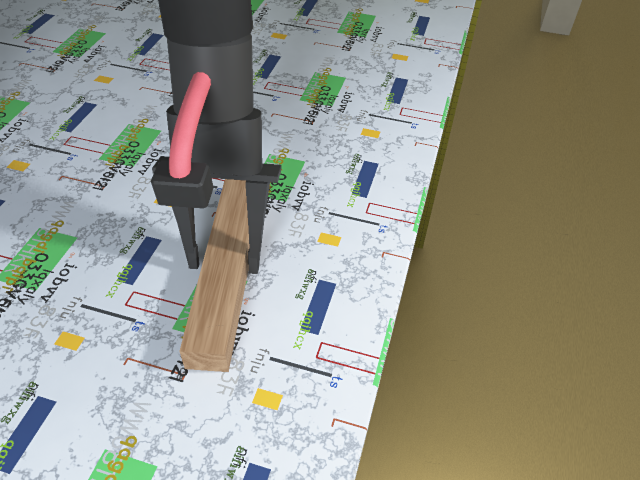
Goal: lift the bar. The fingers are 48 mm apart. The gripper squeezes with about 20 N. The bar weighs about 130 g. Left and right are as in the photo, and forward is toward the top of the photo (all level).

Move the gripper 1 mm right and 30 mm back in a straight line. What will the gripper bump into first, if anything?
Nothing
